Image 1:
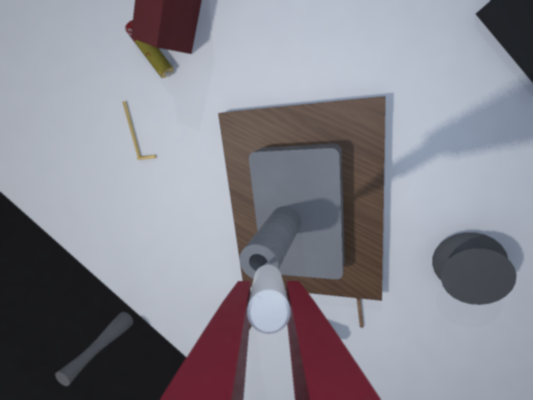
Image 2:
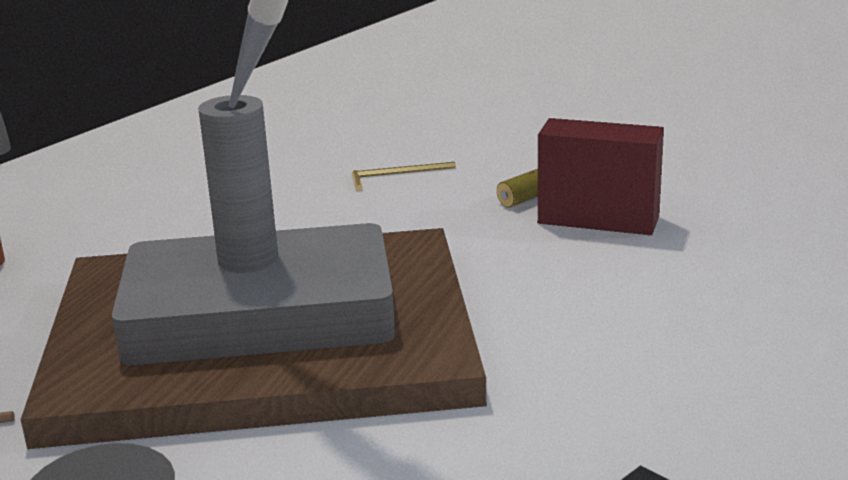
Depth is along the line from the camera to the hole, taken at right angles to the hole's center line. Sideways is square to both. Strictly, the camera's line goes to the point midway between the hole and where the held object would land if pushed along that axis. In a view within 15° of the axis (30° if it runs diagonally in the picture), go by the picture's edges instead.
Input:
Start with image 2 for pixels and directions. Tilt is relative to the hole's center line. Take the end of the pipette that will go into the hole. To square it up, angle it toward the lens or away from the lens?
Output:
Toward the lens
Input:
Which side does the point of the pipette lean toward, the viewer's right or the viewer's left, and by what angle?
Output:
The viewer's left, 20°
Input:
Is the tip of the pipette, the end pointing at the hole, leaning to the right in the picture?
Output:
No
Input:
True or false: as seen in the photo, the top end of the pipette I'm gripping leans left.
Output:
False
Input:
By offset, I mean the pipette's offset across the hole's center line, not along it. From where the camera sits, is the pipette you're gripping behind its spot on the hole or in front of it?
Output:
In front
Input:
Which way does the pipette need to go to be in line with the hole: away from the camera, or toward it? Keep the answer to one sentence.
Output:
It needs to go away from the camera.
